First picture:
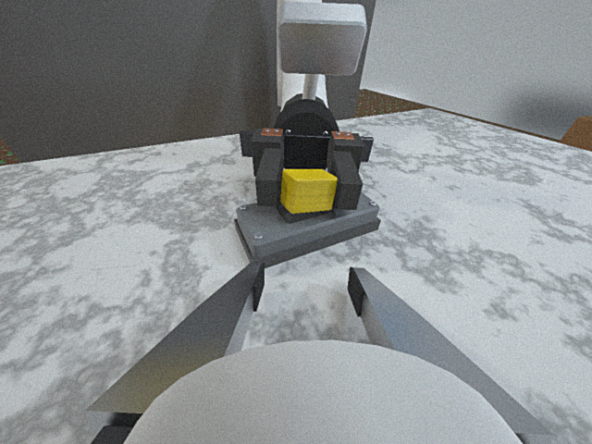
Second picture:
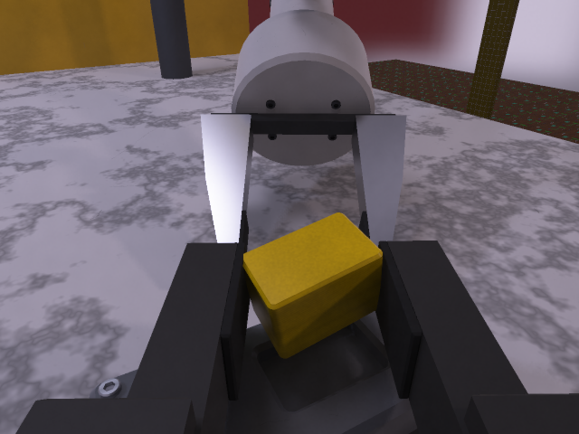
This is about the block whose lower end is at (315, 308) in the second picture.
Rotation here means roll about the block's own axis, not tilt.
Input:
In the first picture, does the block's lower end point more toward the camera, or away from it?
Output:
Away
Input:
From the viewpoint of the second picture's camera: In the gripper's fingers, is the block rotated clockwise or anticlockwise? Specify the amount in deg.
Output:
Anticlockwise, 27.2°
